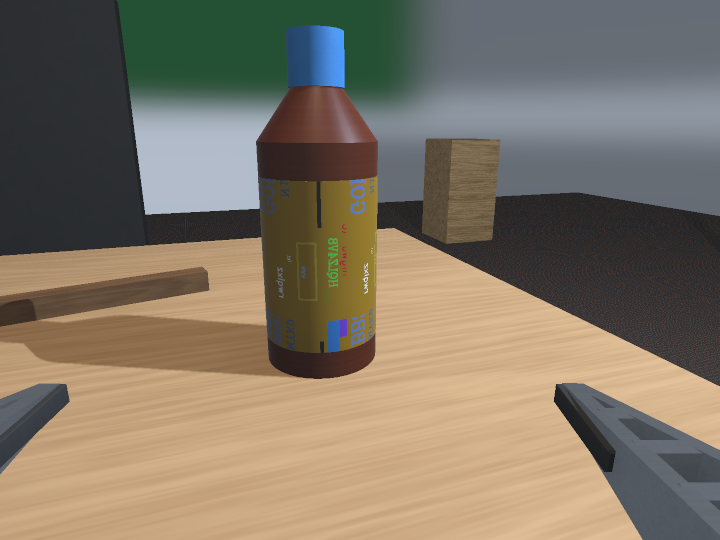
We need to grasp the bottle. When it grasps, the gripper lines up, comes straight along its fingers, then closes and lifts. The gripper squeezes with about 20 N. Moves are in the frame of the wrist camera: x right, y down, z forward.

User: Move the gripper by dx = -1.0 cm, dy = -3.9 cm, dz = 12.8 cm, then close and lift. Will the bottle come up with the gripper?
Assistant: No.
